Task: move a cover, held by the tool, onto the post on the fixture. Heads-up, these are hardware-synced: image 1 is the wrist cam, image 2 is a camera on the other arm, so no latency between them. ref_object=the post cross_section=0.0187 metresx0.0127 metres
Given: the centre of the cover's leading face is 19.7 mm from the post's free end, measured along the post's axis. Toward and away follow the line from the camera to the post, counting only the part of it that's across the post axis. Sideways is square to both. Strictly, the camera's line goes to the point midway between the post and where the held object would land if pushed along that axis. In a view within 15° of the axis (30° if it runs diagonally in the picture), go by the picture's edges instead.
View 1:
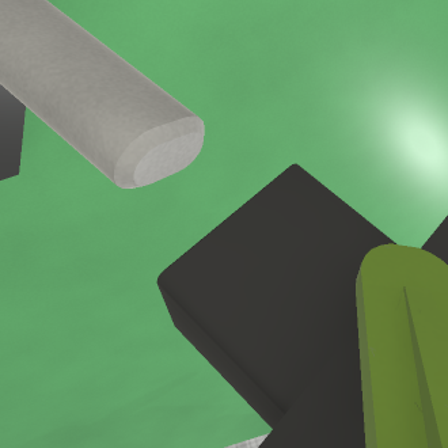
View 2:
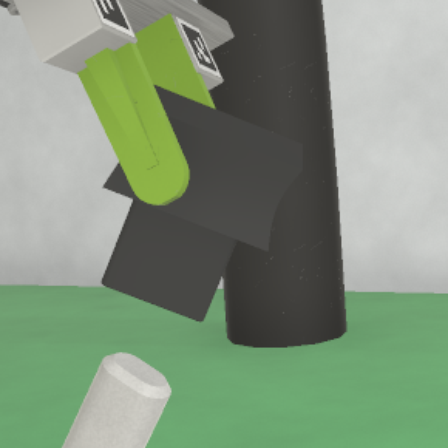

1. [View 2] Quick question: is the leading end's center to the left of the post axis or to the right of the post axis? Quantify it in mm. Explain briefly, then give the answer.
Leading end at [156, 290], post at [140, 369]
Gap along the axis ≈ 19.7 mm
Pushed straight on, it lands at [124, 359]
Its miss has a component of 18.8 px to the left
Scale that way ≈ 4.17 px/mm
Offset = 18.8 / 4.17 = 4.5 mm
Answer: 4.5 mm left
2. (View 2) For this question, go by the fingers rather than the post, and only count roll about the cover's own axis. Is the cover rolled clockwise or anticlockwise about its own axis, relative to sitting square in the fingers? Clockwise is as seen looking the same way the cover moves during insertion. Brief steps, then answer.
Across its leading end, its midline runs from [106, 271] to [206, 308]
Square in the fingers, that would run from [114, 265] to [200, 315]
So it's rolled about 24° anticlockwise
Answer: anticlockwise
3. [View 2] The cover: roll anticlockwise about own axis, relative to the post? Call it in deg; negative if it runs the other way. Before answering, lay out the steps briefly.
Across its leading end, its midline runs from [106, 271] to [206, 308]
Matched to the post, that would run from [114, 265] to [200, 315]
So it's rolled about 24° anticlockwise
Answer: 24
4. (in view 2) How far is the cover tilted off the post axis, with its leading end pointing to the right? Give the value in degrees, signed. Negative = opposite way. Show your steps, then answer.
Leading end at [156, 290]
30 mm back along its center line: [202, 176]
If it were straight, that would be at [208, 180]
The difference has a component of 6.6 px to the left
At about 4.34 px/mm, that's 6.6 / 4.34 = 1.5 mm
Its rear end leans asin(1.5 / 30) = 3° that way, so its leading end points to the right
Answer: 3
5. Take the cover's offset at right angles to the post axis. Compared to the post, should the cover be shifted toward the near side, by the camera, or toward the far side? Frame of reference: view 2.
Toward the near side, 1.4 mm.
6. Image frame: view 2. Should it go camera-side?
Yes.
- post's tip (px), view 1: [170, 158]
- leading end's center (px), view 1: [235, 243]
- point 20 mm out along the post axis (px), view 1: [257, 229]
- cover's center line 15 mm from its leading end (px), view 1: [308, 310]
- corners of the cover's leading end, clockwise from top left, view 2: [113, 258], [209, 294], [202, 323], [99, 284]
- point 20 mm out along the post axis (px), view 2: [173, 299]
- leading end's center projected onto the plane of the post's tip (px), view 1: [147, 169]
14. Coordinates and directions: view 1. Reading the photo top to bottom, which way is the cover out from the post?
Toward the bottom
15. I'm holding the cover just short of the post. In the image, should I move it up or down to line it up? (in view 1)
up
